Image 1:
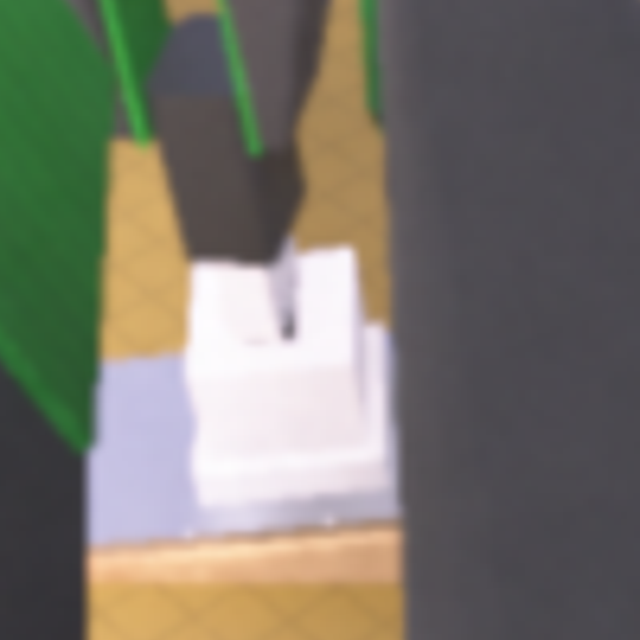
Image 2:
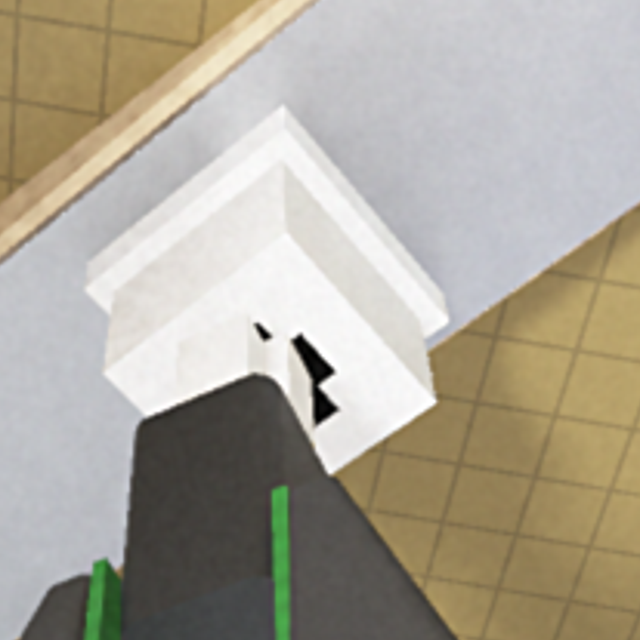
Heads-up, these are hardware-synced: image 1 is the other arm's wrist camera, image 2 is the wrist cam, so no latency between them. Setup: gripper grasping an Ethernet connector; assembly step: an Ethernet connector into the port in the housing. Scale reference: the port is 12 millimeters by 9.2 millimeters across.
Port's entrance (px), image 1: [271, 312]
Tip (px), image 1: [266, 313]
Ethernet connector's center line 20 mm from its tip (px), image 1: [240, 195]
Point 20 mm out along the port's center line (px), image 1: [245, 197]
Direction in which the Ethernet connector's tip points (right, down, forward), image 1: [0.17, 0.82, 0.55]
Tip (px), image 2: [241, 378]
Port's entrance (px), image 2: [270, 387]
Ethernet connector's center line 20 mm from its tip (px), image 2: [242, 505]
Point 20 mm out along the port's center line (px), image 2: [274, 511]
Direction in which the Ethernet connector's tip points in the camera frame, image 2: [0.00, -0.62, 0.78]
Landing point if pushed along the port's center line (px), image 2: [241, 358]
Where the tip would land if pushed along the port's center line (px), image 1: [271, 333]
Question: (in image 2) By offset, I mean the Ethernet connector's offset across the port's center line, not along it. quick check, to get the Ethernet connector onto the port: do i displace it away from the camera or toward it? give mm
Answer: away from the camera, 3.1 mm
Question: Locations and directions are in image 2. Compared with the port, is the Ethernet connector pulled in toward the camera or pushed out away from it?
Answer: Pulled in
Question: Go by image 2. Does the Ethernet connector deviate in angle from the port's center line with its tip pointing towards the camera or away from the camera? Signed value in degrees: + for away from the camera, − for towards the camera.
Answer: 0
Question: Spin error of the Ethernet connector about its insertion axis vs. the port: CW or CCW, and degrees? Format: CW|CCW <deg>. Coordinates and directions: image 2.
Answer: CW 14
